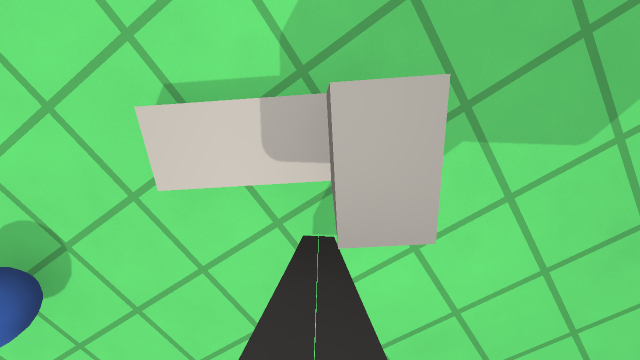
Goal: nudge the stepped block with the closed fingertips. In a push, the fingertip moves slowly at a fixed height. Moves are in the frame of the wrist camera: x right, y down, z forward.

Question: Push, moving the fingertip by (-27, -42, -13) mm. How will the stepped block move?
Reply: It slides, and turns clockwise by about 30° (seen from above).
